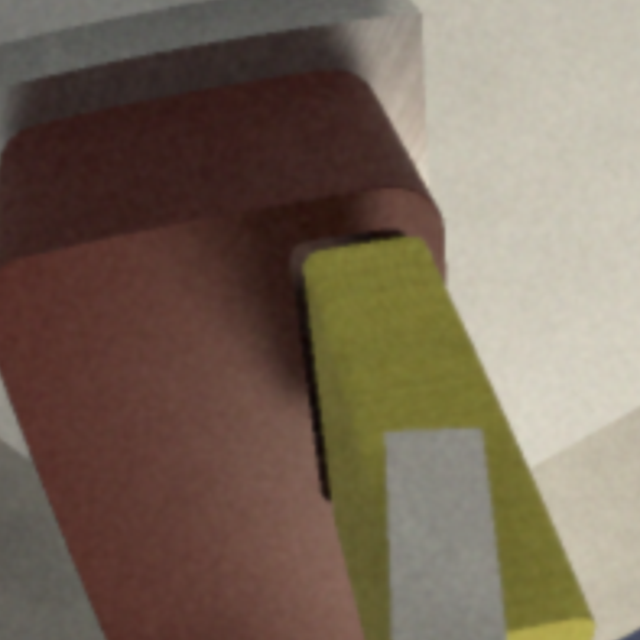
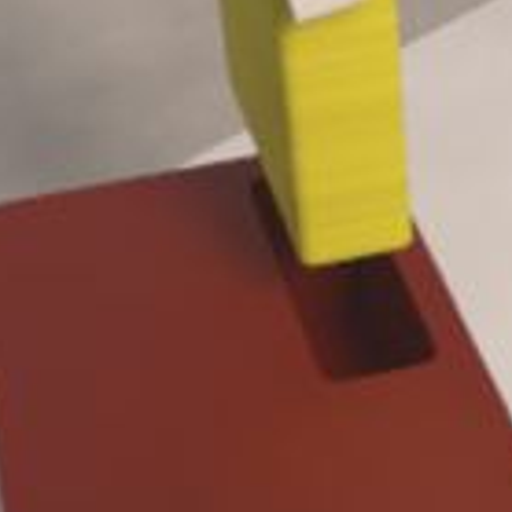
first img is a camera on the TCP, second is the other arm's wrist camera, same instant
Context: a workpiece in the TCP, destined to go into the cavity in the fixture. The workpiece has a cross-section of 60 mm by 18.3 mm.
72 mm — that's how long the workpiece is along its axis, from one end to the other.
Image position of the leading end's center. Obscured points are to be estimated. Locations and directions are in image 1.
(375, 397)
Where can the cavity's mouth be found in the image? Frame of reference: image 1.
(360, 378)
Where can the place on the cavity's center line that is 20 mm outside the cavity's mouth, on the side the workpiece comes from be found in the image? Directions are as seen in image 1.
(384, 451)
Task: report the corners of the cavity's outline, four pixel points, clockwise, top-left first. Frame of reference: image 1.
(288, 244), (406, 225), (417, 486), (322, 504)
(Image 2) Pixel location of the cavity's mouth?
(337, 264)
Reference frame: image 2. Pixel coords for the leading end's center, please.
(315, 156)
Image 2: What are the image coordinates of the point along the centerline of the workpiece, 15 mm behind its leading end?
(307, 80)
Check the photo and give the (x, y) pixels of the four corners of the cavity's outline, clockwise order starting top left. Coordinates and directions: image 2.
(244, 180), (348, 160), (442, 360), (324, 386)
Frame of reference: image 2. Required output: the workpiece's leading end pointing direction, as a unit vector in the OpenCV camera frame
[0.01, 0.76, 0.65]
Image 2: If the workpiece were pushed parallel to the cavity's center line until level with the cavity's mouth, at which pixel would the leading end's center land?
(323, 235)
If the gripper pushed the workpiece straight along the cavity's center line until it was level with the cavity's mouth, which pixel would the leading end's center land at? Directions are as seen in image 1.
(355, 338)
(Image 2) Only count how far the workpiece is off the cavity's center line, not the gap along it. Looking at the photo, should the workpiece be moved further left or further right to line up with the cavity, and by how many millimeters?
Further right, 1.9 mm
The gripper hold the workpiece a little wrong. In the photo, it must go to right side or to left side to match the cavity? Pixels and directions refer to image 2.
Right side
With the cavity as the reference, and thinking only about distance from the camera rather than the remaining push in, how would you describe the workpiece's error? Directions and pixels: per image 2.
Further from the camera than the target
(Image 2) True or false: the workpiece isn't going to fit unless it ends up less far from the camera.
True
